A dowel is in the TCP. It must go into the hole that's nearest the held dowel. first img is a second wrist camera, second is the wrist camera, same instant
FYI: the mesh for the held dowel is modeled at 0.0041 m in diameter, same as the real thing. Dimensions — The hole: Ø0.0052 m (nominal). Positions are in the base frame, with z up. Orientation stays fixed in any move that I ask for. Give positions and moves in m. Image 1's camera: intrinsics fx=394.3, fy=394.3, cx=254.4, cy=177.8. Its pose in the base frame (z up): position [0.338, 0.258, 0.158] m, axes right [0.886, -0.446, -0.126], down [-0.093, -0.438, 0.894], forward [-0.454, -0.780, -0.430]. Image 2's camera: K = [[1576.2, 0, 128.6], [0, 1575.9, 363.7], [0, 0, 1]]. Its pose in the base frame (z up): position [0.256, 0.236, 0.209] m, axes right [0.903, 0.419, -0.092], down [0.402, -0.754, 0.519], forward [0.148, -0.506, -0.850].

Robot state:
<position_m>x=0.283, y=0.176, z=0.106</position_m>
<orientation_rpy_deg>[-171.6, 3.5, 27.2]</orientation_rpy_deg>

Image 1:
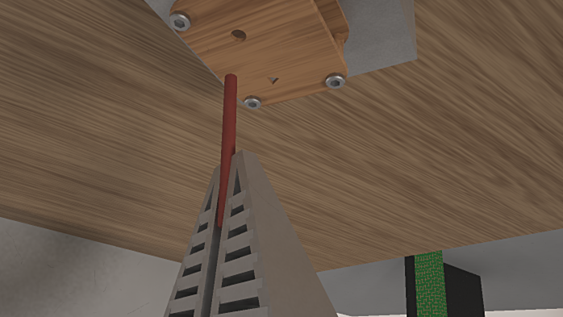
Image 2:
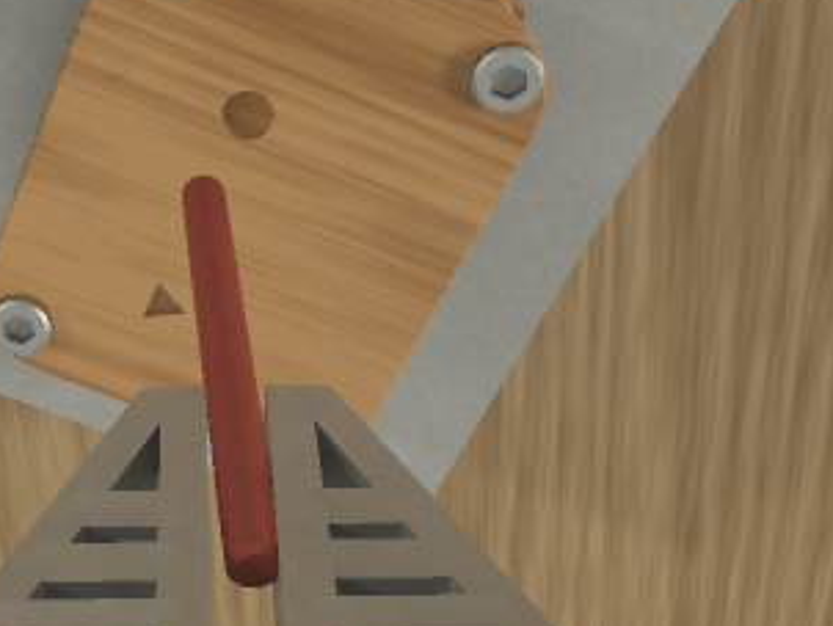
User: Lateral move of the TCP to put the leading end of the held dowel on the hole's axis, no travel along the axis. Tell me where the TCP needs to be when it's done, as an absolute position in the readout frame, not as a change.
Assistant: x=0.285, y=0.179, z=0.106
